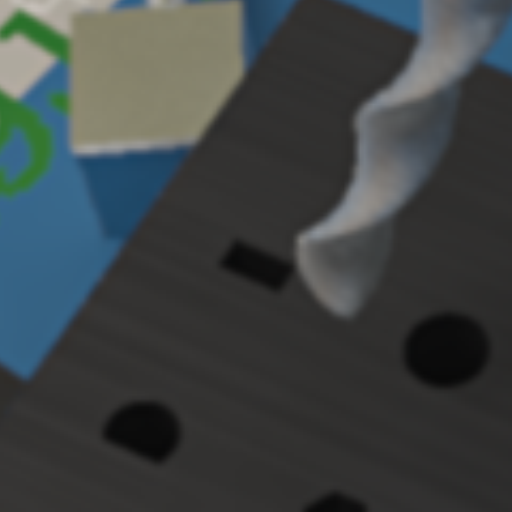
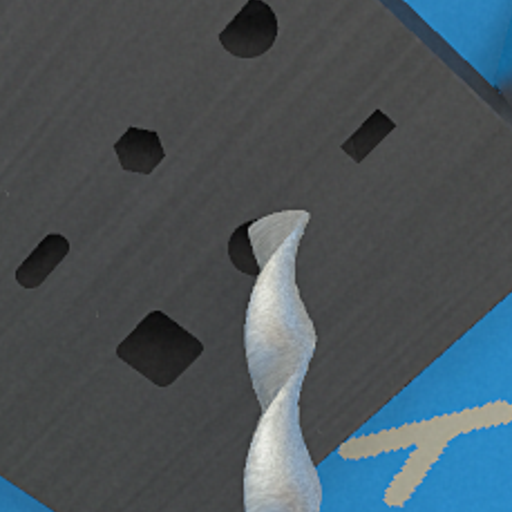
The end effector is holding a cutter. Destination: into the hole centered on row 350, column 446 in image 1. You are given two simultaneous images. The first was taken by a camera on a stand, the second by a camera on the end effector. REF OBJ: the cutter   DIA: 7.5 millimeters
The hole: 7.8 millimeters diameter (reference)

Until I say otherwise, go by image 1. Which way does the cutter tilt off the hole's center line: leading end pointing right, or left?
Left

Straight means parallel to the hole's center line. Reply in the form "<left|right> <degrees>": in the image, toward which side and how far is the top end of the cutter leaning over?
right 23

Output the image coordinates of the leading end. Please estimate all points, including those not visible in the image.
(327, 283)

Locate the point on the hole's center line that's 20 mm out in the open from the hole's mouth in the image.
(419, 230)

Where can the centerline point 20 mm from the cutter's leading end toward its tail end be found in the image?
(392, 149)

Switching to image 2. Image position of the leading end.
(278, 223)

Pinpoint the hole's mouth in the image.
(258, 248)

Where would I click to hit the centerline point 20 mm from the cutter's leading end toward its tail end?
(280, 365)

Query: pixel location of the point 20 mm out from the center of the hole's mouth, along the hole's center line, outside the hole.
(263, 323)

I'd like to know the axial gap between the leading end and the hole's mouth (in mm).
12

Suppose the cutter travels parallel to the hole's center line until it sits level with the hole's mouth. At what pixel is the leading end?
(274, 183)

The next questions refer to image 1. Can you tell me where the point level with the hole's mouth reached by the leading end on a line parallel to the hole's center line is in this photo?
(346, 354)

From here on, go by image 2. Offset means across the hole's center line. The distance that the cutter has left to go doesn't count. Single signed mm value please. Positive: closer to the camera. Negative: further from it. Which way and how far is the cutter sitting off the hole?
8

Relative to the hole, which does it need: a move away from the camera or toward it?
away

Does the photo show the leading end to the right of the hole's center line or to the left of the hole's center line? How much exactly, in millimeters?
3 mm right

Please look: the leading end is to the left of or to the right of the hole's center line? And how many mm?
3 mm right

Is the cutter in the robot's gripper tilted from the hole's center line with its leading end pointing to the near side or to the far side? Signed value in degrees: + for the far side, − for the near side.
-23

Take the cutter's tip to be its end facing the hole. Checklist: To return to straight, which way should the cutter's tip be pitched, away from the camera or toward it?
The tip should be pitched 23° away from the camera.
